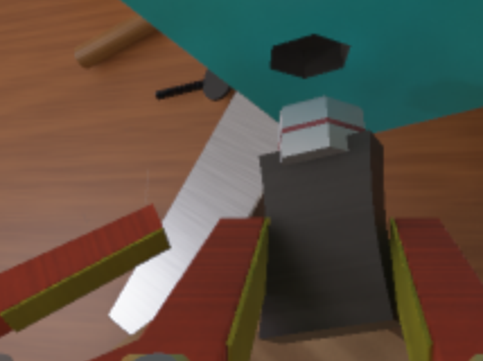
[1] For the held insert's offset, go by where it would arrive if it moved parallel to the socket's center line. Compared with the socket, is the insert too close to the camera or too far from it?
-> Too far
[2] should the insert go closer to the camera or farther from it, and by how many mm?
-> closer to the camera, 2.0 mm
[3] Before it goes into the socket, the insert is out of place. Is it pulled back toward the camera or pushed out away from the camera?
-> Pushed out
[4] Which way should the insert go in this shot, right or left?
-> It should go left.
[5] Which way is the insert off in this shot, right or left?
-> It's off to the right.
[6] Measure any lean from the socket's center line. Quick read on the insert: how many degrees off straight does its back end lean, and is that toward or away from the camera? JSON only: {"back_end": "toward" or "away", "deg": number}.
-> {"back_end": "toward", "deg": 2.3}
